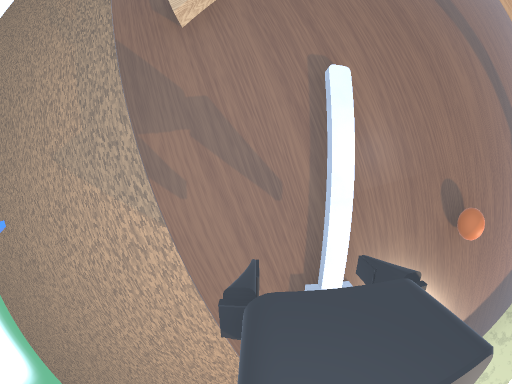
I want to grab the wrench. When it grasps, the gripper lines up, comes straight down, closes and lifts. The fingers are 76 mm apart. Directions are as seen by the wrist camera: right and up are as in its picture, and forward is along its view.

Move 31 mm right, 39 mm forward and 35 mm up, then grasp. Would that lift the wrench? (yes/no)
yes

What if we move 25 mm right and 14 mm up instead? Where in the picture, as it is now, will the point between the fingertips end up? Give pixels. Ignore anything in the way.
(343, 247)

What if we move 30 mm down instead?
(307, 303)

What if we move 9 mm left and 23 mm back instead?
(304, 280)

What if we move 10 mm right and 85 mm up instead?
(325, 150)

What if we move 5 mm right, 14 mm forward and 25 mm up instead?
(314, 231)

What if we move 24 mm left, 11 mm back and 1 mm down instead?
(280, 275)

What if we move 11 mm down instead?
(309, 280)

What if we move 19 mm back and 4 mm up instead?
(318, 272)
